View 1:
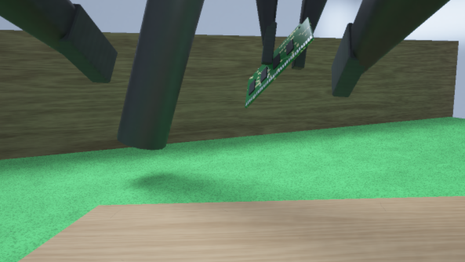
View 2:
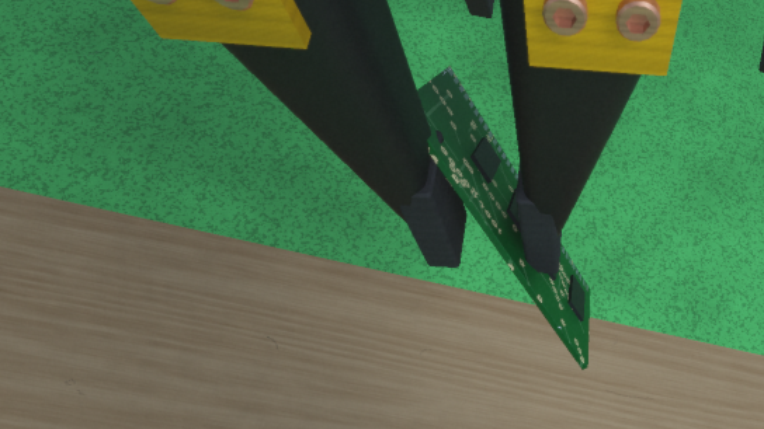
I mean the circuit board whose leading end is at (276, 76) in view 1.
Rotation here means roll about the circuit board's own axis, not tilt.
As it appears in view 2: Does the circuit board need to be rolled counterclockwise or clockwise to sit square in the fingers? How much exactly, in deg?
31.9° clockwise
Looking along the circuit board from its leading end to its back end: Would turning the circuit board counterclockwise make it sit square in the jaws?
yes
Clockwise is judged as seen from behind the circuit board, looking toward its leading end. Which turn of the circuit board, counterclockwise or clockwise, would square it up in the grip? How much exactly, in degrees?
31.9° clockwise
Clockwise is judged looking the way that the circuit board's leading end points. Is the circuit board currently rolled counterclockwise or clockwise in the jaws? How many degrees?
31.9° counterclockwise
